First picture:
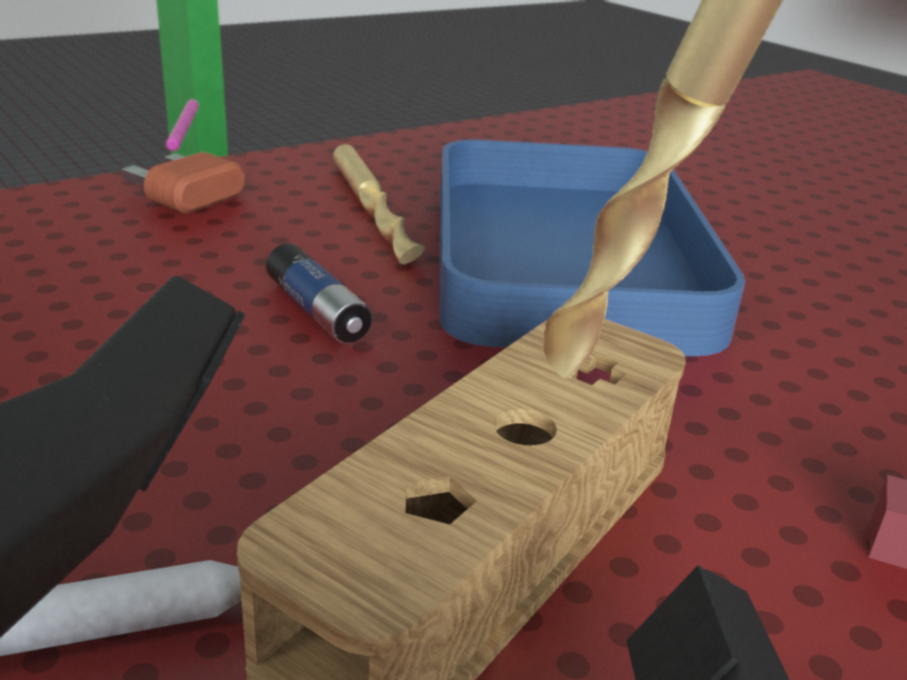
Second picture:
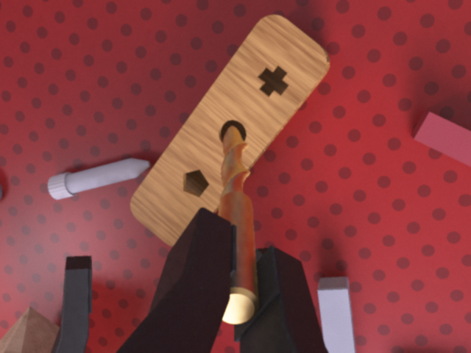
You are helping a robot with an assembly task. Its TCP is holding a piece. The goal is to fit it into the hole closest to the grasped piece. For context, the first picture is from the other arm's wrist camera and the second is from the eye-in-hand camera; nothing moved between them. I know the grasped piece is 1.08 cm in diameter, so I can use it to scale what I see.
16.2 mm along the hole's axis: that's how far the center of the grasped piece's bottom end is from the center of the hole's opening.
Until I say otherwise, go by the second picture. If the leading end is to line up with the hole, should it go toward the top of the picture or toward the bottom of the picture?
Down
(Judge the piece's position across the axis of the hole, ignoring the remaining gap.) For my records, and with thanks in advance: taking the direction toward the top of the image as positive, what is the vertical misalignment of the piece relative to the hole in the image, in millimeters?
+1.0 mm
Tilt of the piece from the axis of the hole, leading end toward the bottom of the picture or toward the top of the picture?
Up
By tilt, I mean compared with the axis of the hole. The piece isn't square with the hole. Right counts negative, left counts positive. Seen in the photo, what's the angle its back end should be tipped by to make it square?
12.7°
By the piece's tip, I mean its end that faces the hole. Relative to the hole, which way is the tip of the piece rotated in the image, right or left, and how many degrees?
Left, 12.7 degrees
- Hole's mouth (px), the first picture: (525, 426)
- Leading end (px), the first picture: (557, 359)
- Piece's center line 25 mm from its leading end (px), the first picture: (604, 267)
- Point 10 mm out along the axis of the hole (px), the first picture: (530, 387)
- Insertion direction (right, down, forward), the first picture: [-0.06, 0.87, 0.49]
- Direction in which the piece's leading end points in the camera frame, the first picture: [-0.28, 0.71, 0.65]
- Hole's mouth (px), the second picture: (232, 134)
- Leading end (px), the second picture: (235, 136)
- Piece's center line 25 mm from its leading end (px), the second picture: (235, 159)
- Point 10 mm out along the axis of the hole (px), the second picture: (227, 137)
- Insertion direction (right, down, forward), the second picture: [0.22, -0.21, 0.95]
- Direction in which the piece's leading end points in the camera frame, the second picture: [0.00, -0.43, 0.90]
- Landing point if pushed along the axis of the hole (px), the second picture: (243, 132)
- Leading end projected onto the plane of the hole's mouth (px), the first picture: (548, 424)
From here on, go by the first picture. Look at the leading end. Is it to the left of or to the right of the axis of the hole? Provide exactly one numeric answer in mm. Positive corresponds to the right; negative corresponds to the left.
4.9
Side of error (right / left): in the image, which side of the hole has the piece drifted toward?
Right
